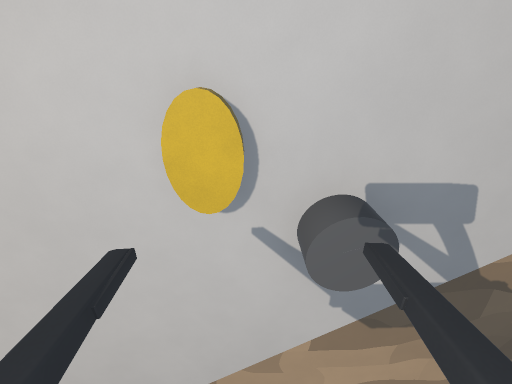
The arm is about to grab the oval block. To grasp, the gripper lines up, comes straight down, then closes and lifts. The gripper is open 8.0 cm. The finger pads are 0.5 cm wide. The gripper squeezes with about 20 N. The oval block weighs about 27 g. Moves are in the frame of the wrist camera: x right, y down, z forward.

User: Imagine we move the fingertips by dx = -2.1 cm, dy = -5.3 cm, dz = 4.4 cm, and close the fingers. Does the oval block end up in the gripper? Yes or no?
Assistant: Yes

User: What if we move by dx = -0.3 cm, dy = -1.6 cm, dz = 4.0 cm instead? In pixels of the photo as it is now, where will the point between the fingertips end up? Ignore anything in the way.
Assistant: [246, 201]

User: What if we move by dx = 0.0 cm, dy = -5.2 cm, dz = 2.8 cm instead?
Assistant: [252, 125]

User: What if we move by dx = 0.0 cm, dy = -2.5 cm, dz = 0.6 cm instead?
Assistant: [251, 178]

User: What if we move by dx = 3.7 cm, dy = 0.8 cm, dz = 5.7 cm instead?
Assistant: [315, 239]

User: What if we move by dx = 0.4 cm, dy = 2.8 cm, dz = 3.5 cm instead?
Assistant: [259, 289]

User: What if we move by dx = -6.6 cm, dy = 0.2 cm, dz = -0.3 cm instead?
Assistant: [58, 258]

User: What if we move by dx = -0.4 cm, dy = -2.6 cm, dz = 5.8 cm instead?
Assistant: [245, 182]
